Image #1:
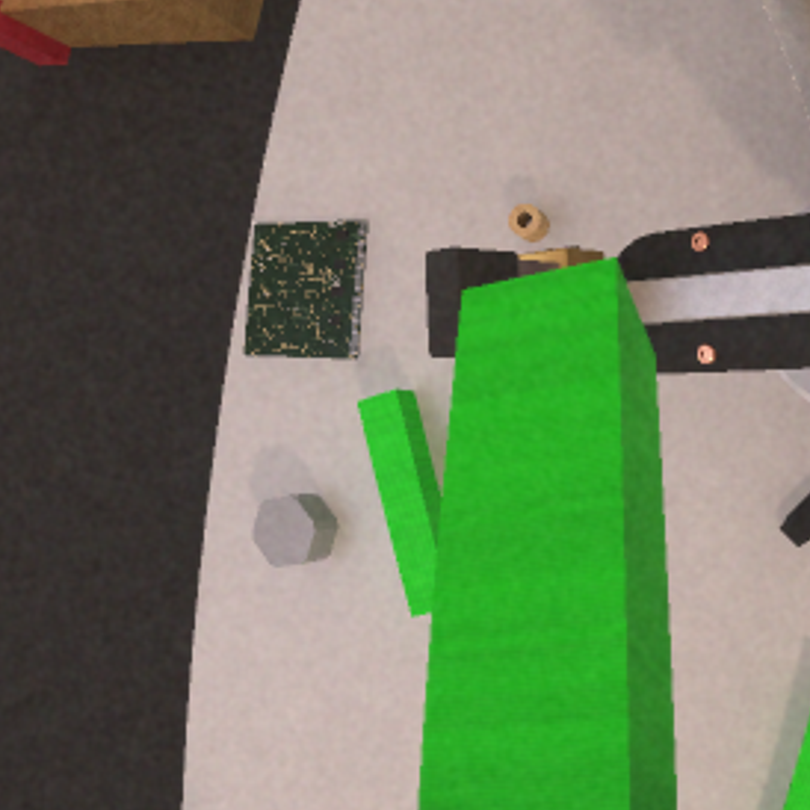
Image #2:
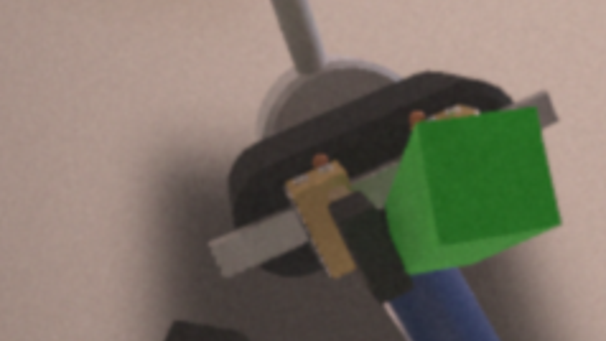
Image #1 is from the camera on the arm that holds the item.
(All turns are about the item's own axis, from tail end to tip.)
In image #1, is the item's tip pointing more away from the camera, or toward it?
away

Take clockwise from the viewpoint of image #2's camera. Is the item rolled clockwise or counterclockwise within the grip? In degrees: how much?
17 degrees clockwise
